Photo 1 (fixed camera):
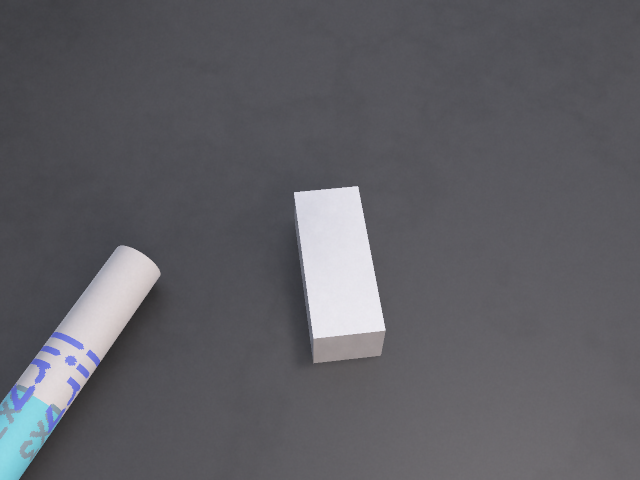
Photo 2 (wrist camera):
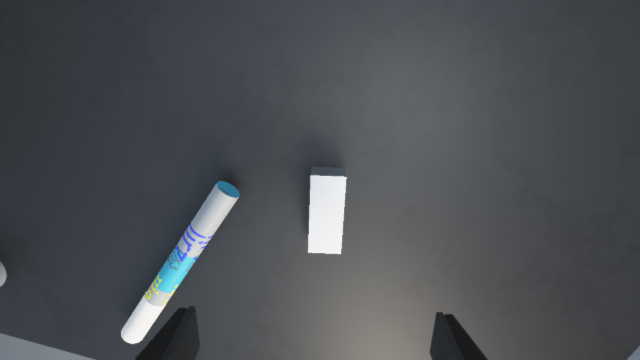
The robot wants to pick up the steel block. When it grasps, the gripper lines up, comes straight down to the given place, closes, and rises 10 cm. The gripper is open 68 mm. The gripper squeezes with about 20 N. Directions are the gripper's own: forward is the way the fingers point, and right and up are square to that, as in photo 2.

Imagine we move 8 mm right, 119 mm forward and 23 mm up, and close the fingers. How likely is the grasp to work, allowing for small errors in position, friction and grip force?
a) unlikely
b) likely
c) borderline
a

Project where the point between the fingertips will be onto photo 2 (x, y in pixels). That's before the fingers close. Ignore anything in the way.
[333, 148]

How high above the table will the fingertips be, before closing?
7 mm

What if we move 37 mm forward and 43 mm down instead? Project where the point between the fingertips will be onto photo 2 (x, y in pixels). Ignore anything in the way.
[315, 344]

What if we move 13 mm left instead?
[269, 327]

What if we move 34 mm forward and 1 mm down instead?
[317, 264]

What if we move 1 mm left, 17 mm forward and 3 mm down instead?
[314, 297]

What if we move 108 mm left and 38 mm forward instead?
[43, 251]

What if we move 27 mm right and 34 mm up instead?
[424, 228]

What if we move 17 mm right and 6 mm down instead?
[373, 345]
